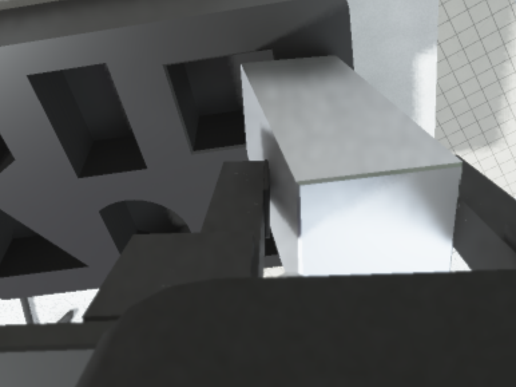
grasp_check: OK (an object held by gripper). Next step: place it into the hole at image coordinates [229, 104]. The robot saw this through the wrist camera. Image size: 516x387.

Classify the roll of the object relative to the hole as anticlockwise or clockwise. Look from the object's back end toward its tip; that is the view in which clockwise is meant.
Clockwise
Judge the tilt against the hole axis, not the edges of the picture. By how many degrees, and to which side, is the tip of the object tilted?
8° to the left
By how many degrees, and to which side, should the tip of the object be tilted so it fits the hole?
8° to the right
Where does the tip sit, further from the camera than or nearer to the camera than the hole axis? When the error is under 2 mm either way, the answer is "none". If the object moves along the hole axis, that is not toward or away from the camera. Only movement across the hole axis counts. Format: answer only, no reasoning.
Nearer
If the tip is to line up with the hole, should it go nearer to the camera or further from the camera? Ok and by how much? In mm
5 mm further
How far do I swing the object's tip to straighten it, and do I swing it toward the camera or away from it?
14°, toward the camera
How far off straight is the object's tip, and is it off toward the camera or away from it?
14°, away from the camera
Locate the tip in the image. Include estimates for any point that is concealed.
(289, 105)
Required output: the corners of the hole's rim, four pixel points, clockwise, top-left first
(165, 66), (271, 50), (287, 139), (193, 152)
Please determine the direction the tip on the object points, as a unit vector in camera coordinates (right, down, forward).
[-0.18, -0.43, 0.89]
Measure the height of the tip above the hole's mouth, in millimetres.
8
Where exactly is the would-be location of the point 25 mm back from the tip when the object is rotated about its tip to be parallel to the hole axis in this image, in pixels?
(292, 141)
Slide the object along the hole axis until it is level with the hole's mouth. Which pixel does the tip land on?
(289, 95)
